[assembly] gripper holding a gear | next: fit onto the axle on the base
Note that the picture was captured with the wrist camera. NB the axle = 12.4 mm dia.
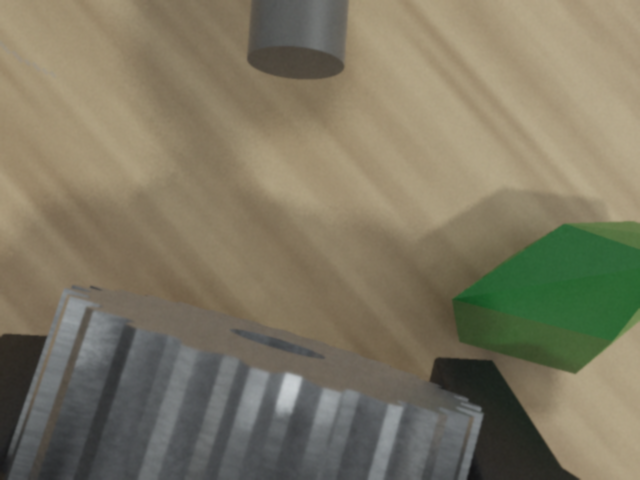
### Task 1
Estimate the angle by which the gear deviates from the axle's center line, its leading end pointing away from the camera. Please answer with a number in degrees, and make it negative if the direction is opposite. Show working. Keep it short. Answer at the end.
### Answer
If it were straight, the gear would be seen about 99° from end-on
It's seen about 95° from end-on
Its tail end leans 99 - 95 = 4° toward the camera, so its leading end points away from the camera
Final answer: 4

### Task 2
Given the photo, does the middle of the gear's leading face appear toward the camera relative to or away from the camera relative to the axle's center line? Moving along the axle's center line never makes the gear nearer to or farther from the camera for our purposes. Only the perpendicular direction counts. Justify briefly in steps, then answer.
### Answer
Leading end at (277, 343), axle at (295, 64)
Gap along the axis ≈ 35.7 mm
Pushed straight on, it lands at (297, 69)
Its miss has a component of 5.4 px away from the camera
Scale that way ≈ 2.55 px/mm
Offset = 5.4 / 2.55 = 2.1 mm
Final answer: Away

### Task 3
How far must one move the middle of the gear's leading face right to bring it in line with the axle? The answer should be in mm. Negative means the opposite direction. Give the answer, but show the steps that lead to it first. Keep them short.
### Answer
Leading end at (277, 343), axle at (295, 64)
Gap along the axis ≈ 35.7 mm
Pushed straight on, it lands at (297, 69)
Its miss has a component of 1.9 px right
Scale that way ≈ 7.77 px/mm
Offset = 1.9 / 7.77 = 0.2 mm
Final answer: -0.2

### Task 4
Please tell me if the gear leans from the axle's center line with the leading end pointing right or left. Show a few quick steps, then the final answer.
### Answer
Leading end at (277, 343)
10 mm back along its center line: (254, 419)
If it were straight, that would be at (272, 421)
The difference has a component of 17.5 px left
At about 7.85 px/mm, that's 17.5 / 7.85 = 2.2 mm
Its tail end leans asin(2.2 / 10) = 13° that way, so its leading end points right
Final answer: Right

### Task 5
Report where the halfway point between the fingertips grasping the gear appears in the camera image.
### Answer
(255, 373)

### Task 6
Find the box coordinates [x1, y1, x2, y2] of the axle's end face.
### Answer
[246, 45, 344, 79]

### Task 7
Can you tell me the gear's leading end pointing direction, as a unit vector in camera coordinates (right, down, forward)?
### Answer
[0.29, -0.95, 0.10]
